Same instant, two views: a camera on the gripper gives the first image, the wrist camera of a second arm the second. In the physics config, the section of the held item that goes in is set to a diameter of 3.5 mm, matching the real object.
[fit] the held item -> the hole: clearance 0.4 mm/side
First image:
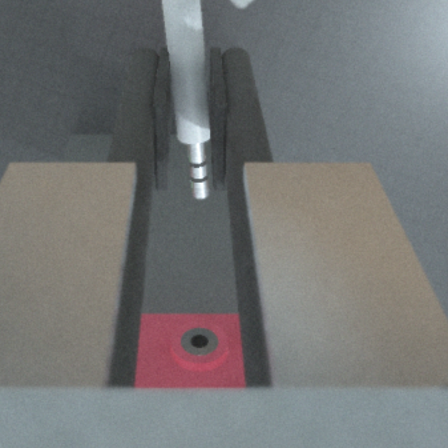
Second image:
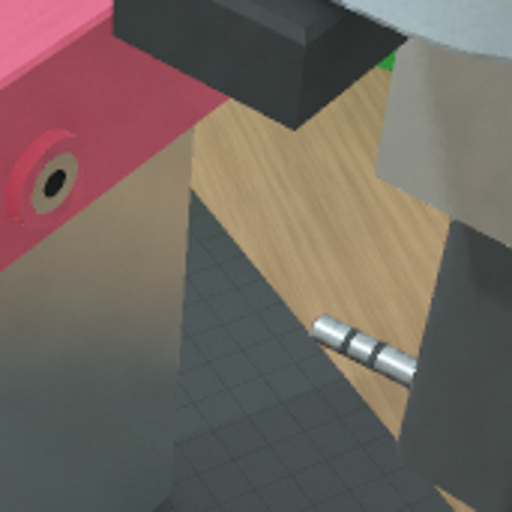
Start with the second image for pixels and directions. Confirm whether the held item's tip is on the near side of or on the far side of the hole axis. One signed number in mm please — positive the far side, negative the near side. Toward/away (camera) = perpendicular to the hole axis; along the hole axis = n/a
-2.1
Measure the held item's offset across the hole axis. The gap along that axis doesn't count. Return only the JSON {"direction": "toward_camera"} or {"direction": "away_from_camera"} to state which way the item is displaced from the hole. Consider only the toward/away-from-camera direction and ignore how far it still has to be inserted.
{"direction": "toward_camera"}
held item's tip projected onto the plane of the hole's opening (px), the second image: (53, 168)
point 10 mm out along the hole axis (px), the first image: (199, 307)
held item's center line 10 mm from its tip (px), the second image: (391, 363)
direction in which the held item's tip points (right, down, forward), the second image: [-0.79, -0.43, 0.44]
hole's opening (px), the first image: (199, 341)
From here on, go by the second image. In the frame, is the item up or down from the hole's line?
It's up from the line in the frame.
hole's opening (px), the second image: (54, 183)
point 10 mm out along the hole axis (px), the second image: (111, 217)
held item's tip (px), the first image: (201, 195)
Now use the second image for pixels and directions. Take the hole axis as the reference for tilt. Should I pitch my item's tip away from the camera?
Yes.
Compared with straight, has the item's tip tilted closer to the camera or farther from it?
Closer to the camera.
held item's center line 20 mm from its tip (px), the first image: (192, 108)
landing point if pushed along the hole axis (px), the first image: (199, 349)
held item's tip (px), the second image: (315, 325)
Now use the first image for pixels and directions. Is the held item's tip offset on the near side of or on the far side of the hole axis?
near side
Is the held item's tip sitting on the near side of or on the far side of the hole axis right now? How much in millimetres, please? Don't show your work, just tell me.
2.6 mm to the near side
